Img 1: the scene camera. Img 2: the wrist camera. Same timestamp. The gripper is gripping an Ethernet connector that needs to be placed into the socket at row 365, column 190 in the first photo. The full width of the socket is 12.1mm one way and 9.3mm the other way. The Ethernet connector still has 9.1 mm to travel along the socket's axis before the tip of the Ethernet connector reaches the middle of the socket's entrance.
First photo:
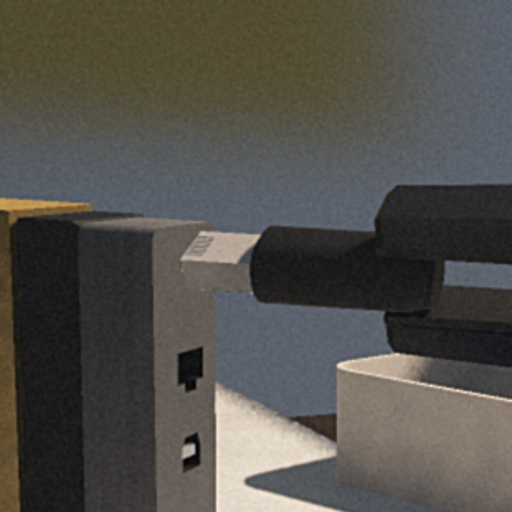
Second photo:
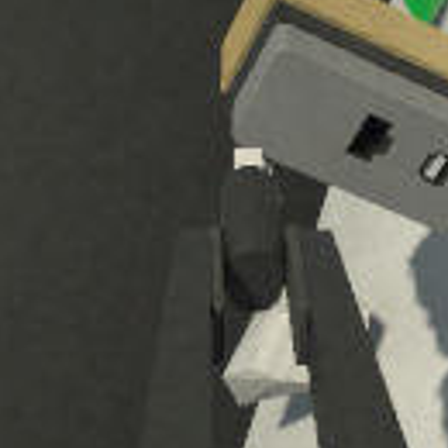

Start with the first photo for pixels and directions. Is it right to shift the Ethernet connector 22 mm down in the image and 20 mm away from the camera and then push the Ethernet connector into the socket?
No. Swing the Ethernet connector's rear end 4° towards the camera, pivoting on its tip. Twist it 25° clockwise, as seen from its rear end. Then make that move, and guide it straight in.
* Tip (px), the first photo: (192, 259)
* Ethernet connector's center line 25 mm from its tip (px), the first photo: (312, 266)
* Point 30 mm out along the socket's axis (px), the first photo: (320, 376)
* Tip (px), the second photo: (247, 170)
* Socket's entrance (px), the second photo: (369, 138)
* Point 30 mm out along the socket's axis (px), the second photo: (382, 201)
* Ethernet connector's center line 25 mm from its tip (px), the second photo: (250, 220)
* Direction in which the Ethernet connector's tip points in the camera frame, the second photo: [0.00, -0.50, 0.86]
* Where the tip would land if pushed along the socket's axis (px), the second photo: (247, 152)
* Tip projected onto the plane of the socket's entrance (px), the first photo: (150, 256)
